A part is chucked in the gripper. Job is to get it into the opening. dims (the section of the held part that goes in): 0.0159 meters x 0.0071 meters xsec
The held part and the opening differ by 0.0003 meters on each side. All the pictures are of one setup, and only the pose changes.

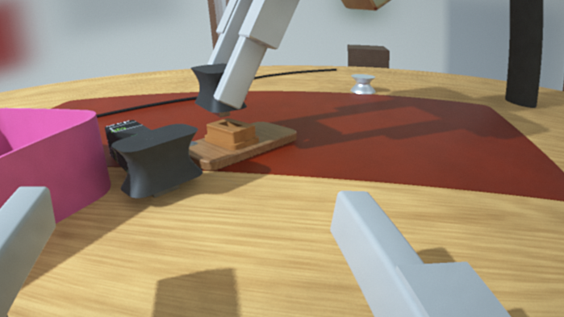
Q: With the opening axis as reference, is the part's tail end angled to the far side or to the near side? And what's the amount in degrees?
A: 0 deg
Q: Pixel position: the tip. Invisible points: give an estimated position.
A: [220, 114]
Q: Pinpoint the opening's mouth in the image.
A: [230, 124]

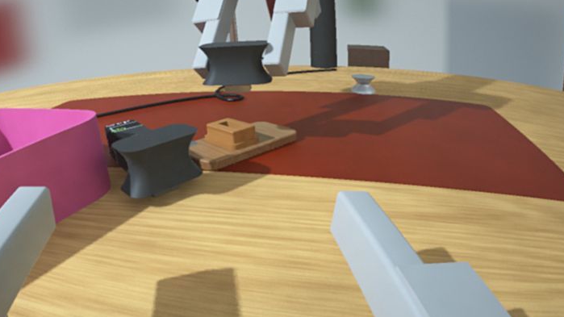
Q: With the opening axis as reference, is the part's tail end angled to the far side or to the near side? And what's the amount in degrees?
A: near side, 2 deg
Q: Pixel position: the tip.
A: [238, 90]
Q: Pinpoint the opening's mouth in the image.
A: [230, 124]

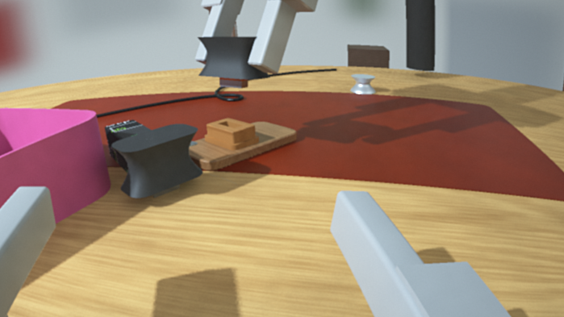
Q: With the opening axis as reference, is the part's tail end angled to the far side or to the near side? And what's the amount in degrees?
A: far side, 3 deg
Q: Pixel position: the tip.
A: [233, 86]
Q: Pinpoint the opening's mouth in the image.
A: [230, 124]
